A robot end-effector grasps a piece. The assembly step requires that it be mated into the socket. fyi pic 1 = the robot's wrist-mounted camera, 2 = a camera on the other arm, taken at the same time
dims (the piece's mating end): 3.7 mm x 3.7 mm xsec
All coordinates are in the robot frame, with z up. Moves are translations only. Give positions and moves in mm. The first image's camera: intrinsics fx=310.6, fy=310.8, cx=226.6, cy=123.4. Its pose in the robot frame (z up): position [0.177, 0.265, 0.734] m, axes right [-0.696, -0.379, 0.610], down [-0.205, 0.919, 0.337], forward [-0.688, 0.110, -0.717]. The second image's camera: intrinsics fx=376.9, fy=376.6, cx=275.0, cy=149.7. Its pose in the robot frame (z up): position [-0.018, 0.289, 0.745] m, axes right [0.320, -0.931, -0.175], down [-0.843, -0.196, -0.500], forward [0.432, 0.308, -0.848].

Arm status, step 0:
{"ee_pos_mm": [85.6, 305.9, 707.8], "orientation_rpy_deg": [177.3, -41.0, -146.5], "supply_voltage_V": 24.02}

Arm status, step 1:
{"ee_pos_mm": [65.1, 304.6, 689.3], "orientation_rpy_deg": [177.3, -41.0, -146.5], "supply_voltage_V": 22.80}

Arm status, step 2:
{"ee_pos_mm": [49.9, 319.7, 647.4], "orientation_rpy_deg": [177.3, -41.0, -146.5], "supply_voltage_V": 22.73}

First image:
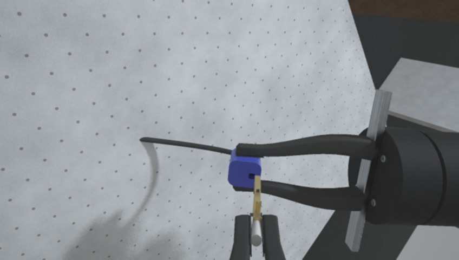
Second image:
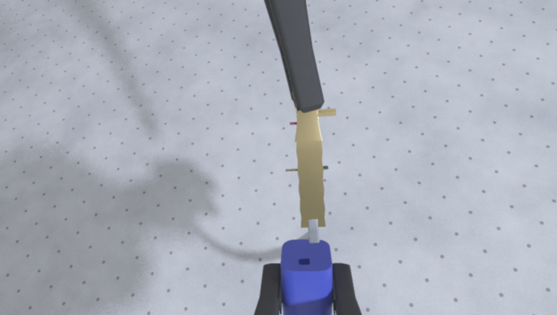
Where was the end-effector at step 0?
[85.6, 305.9, 707.8]
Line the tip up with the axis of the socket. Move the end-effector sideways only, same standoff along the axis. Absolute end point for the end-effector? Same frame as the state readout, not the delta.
[51.0, 324.2, 645.5]
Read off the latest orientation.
[177.3, -41.0, -146.5]
